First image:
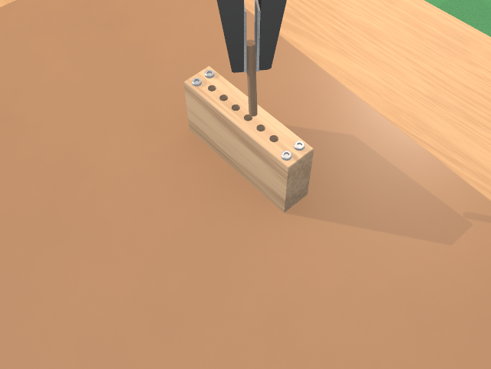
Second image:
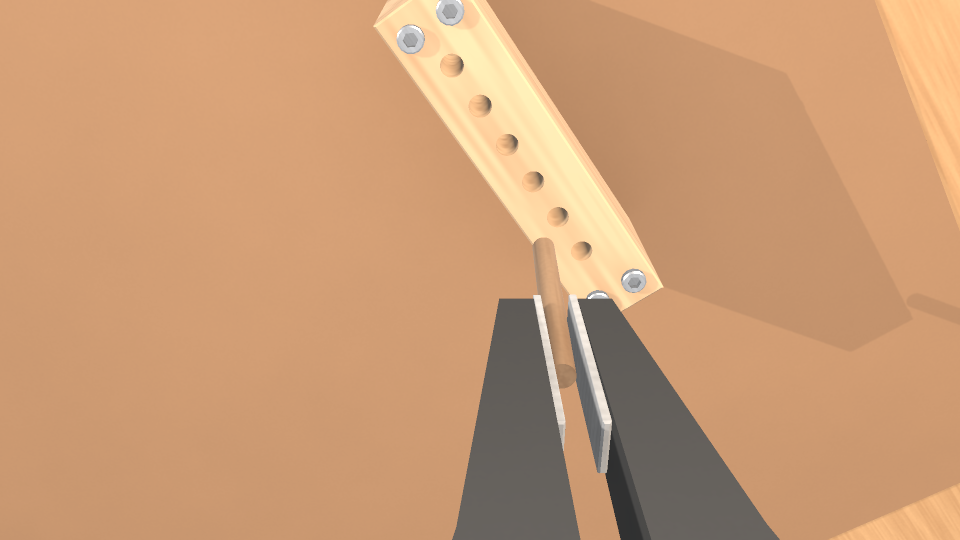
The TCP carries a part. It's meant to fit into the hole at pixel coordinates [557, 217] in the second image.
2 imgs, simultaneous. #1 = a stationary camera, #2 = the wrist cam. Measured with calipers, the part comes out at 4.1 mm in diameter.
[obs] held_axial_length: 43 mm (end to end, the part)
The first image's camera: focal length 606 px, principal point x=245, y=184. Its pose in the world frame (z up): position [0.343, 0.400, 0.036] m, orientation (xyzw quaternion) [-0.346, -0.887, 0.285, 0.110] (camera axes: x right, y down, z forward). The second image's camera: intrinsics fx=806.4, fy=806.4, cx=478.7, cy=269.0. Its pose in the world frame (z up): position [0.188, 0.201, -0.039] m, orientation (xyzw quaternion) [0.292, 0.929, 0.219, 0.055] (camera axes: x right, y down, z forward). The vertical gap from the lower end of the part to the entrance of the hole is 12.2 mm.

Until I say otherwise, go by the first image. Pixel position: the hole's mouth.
x=260, y=128
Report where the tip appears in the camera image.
x=253, y=113
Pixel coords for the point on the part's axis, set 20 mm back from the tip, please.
x=251, y=82
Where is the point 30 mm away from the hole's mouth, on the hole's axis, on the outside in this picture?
x=262, y=83
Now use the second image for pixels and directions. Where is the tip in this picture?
x=543, y=247
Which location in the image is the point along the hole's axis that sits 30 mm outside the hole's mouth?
x=578, y=286
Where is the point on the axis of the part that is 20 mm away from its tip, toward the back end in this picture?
x=550, y=298
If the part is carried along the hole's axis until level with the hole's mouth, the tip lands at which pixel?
x=537, y=221
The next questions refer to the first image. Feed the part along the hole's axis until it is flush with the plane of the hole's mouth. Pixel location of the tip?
x=253, y=130
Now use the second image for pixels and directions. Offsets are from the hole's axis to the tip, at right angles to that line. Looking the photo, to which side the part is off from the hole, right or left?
Left
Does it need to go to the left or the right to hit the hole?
right
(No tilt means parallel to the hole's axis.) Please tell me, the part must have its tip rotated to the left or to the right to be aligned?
To the left.
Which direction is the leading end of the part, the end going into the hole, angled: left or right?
right
